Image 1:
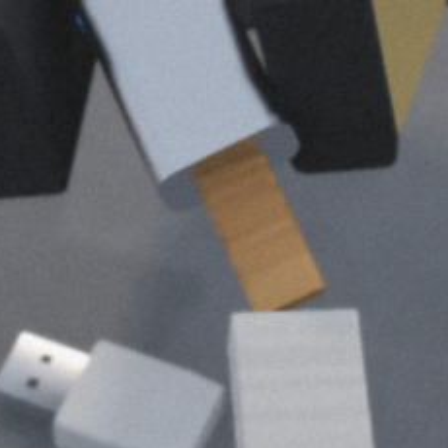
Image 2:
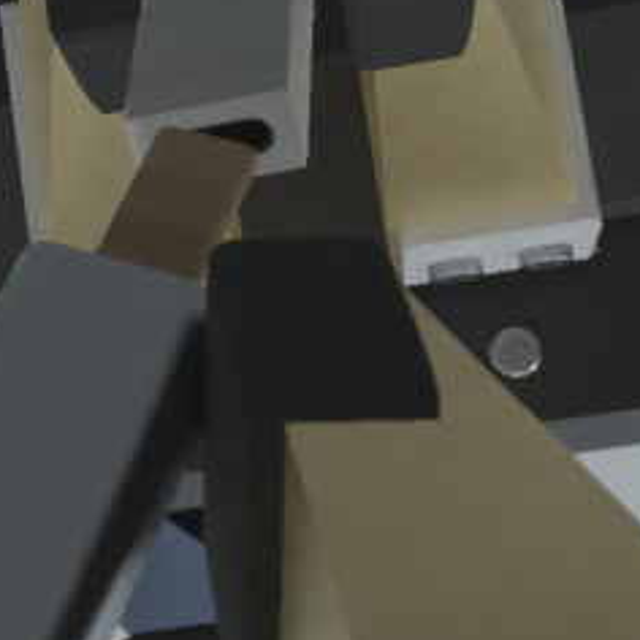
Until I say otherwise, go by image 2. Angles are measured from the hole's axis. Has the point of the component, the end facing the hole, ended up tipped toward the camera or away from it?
Toward the camera

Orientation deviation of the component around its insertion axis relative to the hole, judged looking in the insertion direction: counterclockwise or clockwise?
clockwise

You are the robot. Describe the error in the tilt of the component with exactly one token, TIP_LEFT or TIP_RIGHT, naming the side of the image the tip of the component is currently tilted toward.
TIP_RIGHT

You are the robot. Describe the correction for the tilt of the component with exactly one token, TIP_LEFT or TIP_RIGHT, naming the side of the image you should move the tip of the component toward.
TIP_LEFT

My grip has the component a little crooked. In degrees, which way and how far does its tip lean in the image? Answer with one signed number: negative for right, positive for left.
-15.3°

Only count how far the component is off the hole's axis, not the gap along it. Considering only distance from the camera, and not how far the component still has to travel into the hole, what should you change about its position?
Move it farther from the camera

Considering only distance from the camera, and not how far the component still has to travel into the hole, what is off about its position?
It is too close to the camera
